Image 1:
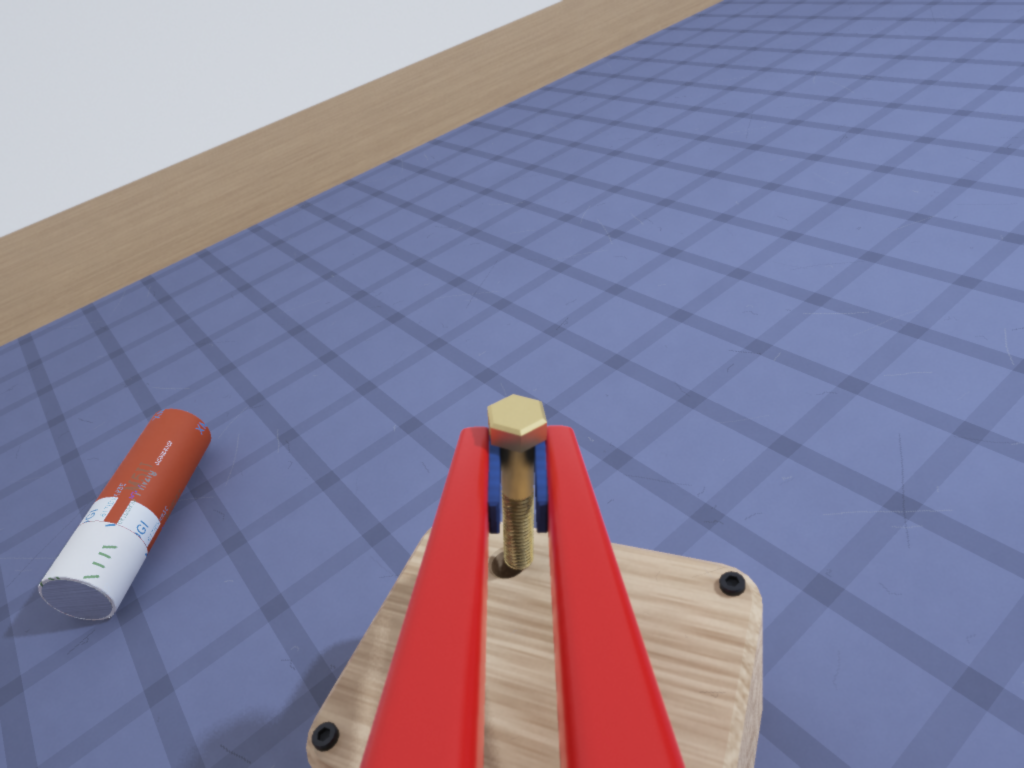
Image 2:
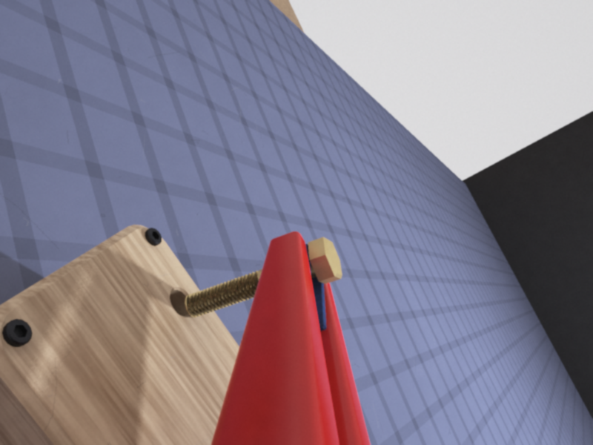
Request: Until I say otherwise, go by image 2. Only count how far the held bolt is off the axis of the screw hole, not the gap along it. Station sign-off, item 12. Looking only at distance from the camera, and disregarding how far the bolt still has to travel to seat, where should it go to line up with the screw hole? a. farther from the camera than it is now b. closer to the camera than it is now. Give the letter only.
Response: b

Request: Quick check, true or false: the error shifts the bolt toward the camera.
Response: False

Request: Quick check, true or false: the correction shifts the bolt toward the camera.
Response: True

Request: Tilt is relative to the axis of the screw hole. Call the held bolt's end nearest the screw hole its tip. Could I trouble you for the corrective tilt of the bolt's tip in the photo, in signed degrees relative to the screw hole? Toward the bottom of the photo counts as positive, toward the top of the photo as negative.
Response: +9°

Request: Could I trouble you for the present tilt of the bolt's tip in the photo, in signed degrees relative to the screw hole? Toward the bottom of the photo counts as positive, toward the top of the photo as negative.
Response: -9°

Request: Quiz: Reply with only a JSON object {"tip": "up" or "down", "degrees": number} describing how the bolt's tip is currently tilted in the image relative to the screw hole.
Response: {"tip": "up", "degrees": 9}

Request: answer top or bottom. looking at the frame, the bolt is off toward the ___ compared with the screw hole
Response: bottom

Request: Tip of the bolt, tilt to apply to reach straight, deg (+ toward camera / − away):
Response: -7°

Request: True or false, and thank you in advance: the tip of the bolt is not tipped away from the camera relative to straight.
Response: True

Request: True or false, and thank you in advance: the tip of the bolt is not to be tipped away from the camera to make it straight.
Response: False
